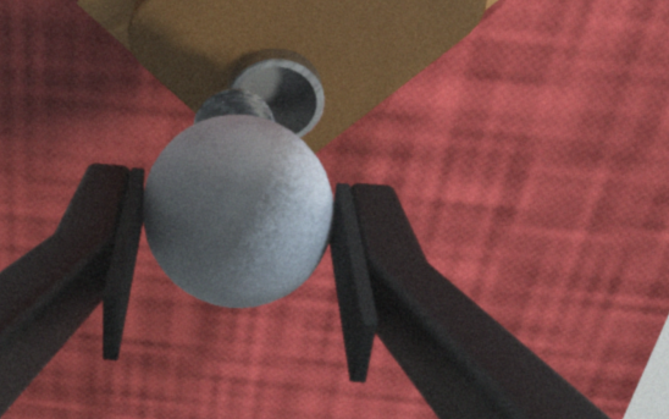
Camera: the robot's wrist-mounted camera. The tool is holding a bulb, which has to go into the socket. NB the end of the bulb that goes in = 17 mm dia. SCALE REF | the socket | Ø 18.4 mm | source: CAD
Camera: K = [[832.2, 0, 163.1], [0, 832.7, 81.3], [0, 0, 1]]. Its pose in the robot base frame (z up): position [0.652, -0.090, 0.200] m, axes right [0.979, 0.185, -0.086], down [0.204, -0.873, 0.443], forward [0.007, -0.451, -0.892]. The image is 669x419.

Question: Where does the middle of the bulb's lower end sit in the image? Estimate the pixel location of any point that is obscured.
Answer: [234, 125]
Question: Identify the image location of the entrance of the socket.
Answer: [275, 103]
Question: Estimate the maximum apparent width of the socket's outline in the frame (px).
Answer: 82
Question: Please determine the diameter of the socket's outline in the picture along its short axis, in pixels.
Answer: 72
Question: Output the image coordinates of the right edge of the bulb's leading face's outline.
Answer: [271, 124]
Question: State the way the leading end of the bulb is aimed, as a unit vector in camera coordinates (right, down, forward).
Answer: [0.07, -0.33, 0.94]
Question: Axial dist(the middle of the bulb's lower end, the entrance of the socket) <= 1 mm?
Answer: no
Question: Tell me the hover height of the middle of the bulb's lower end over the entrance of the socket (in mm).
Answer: 17.2
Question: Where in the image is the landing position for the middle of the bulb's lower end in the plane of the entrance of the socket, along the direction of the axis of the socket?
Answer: [235, 87]
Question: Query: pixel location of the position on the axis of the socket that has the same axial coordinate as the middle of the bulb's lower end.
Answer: [278, 142]
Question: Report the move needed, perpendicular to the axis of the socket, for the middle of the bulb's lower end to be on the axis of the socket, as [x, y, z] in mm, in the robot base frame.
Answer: [9.7, -1.9, 0.0]
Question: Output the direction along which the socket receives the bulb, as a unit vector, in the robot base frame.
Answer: [0.00, 0.00, -1.00]
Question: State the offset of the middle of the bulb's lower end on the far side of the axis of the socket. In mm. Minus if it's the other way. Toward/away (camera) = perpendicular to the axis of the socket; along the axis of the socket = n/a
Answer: -4.3
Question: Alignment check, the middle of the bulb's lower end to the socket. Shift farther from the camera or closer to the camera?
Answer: farther
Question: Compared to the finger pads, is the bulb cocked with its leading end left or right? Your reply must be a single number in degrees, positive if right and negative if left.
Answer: -1
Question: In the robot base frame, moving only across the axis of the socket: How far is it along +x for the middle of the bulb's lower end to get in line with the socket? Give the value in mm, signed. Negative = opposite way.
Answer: +9.7
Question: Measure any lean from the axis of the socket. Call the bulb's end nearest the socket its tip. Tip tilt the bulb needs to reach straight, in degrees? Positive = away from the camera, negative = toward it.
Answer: -7°
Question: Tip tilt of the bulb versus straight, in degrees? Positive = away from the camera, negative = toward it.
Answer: +7°
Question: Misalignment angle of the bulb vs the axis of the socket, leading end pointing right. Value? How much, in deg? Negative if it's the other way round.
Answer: -2
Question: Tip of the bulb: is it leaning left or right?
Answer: Left.
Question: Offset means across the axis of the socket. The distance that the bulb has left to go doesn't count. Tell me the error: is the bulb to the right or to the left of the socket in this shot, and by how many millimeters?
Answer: To the left, 8.9 millimeters
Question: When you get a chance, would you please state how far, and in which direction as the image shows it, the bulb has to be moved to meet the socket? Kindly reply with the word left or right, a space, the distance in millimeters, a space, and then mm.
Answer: right 8.9 mm
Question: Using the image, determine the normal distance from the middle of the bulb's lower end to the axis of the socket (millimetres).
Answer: 9.9
